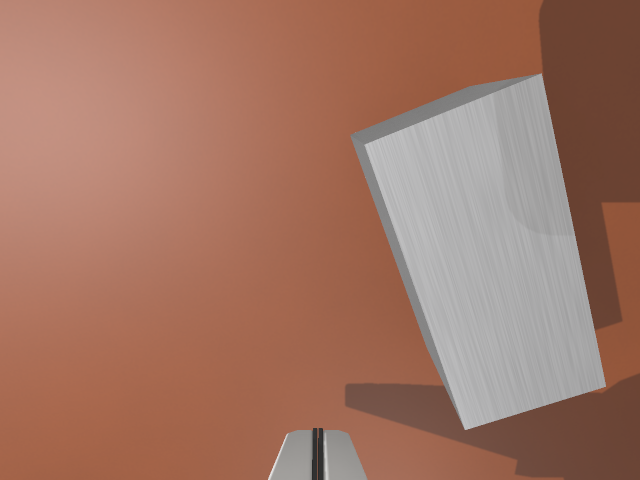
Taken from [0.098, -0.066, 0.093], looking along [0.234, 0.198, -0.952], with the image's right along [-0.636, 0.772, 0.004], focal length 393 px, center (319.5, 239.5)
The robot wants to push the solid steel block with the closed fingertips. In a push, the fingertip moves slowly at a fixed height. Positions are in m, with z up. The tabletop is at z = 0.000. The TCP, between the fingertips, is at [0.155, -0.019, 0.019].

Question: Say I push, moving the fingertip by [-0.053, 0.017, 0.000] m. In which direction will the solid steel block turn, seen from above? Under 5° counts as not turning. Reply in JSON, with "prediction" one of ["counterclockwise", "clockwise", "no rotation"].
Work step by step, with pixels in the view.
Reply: The push goes from [317, 440] to [537, 328].
In the view, it goes mostly right.
The center of mass is at [467, 250]. Projected to the push's height, it's at [474, 256].
The push's line passes below the center of mass.
Pushing right, below the center of mass, turns it counterclockwise.
Answer: {"prediction": "counterclockwise"}
